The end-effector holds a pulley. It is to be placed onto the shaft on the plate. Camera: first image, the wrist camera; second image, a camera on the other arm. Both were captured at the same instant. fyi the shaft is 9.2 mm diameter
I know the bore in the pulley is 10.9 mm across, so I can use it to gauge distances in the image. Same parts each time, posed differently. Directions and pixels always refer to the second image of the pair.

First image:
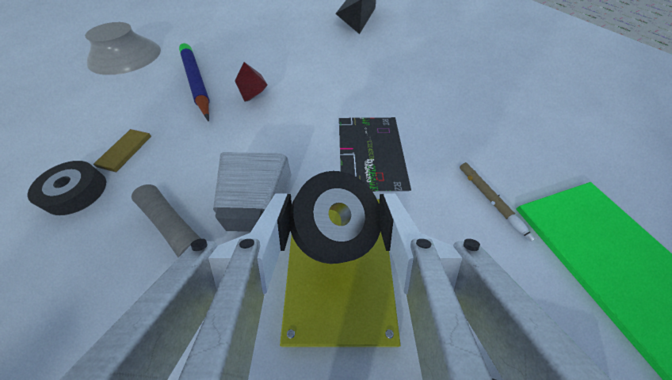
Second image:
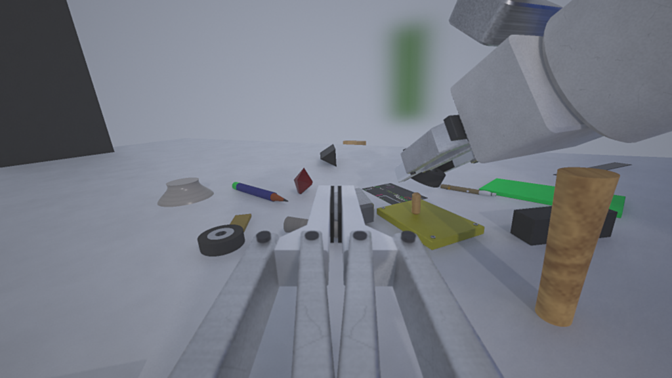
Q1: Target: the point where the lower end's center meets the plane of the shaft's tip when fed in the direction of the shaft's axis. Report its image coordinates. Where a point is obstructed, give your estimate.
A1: [419, 194]

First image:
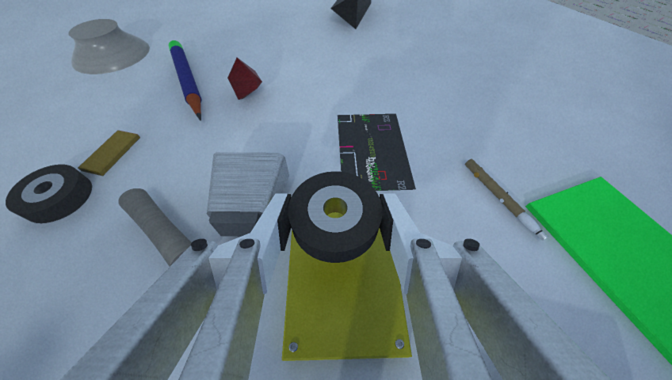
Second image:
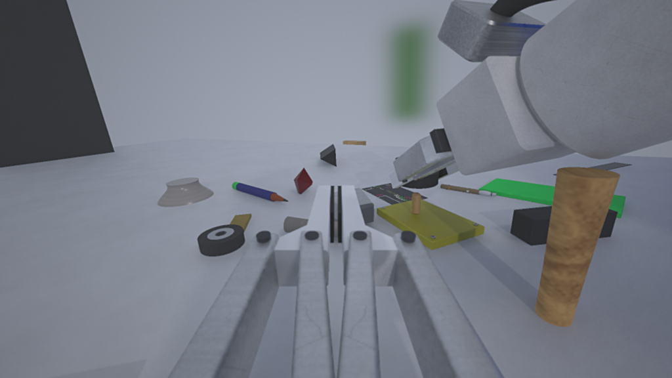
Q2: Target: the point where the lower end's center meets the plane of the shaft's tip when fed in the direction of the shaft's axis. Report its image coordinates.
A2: [416, 193]

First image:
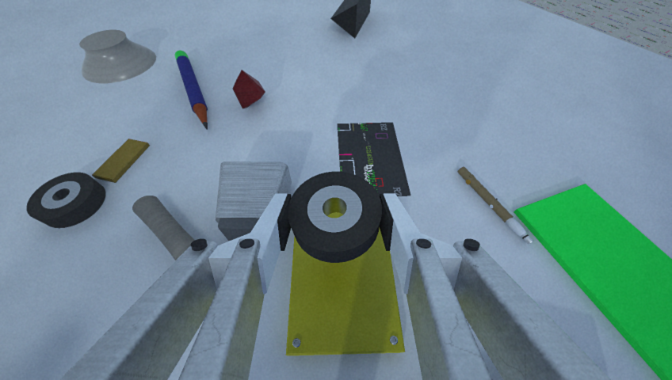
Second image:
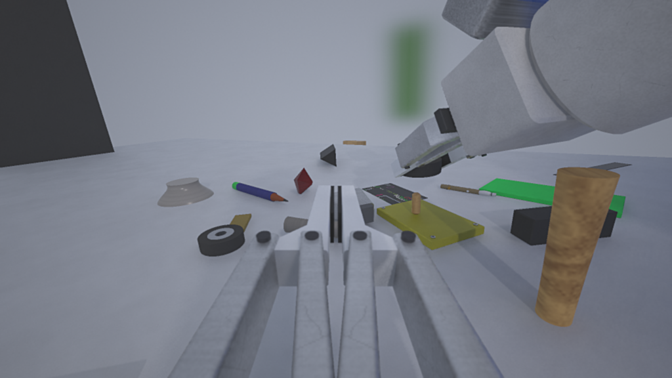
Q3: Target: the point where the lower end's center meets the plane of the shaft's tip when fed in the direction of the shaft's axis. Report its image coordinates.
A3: [418, 193]

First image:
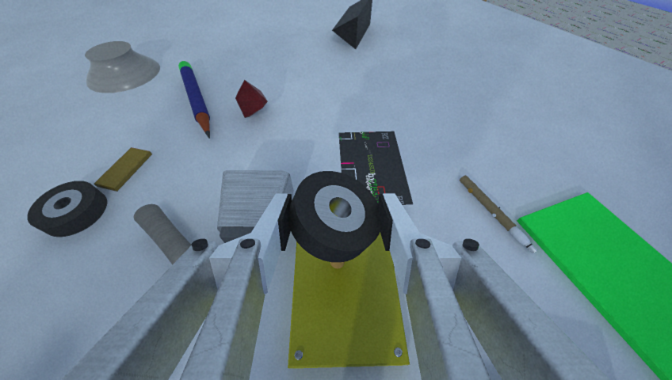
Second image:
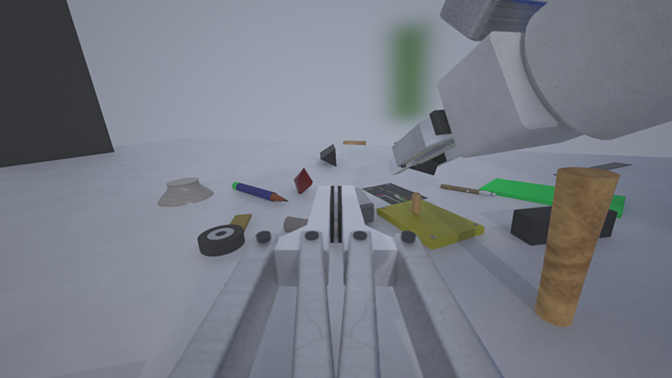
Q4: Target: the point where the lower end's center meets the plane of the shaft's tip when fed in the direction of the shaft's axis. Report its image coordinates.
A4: [412, 193]
